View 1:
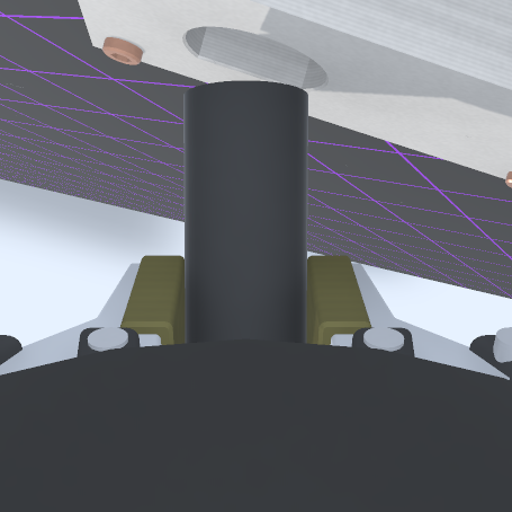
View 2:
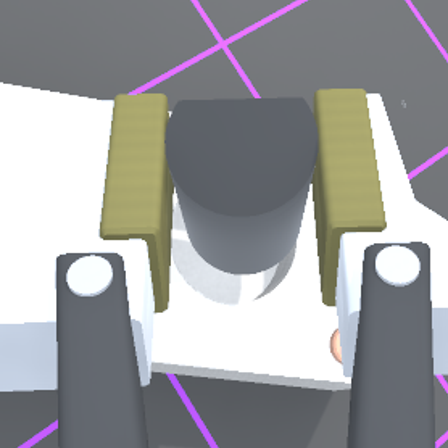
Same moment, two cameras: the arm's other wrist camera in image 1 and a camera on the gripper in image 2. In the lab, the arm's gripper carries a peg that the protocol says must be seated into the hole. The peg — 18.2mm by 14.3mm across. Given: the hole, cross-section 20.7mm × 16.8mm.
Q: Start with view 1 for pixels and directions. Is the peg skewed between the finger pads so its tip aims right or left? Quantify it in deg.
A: 0°
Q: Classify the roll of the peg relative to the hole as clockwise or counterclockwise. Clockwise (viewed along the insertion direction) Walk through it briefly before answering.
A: Across its tip, its midline runs from (183, 97) to (308, 97)
Matched to the hole, that would run from (183, 95) to (306, 99)
So it's rolled about 7° counterclockwise
Final answer: Counterclockwise
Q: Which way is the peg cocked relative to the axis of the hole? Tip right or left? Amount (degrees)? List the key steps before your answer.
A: Tip at (245, 97)
30 mm back along its center line: (245, 304)
If it were straight, that would be at (190, 296)
The difference has a component of 55.3 px right
At about 6.75 px/mm, that's 55.3 / 6.75 = 8.2 mm
Its back end leans asin(8.2 / 30) = 16° that way, so its tip points left
Final answer: Left, 16°
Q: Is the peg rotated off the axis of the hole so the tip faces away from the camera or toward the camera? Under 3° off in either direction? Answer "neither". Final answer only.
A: neither
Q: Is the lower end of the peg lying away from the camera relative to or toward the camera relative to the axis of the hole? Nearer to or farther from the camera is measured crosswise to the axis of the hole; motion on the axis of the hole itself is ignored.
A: Away
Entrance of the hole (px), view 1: (255, 62)
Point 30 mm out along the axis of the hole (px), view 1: (198, 267)
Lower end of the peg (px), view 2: (243, 215)
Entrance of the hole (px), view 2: (235, 235)
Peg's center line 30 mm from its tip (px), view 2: (242, 163)
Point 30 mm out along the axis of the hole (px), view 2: (294, 195)
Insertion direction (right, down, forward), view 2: [-0.30, 0.37, 0.88]
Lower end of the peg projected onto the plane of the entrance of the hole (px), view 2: (236, 220)
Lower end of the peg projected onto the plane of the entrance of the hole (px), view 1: (254, 67)
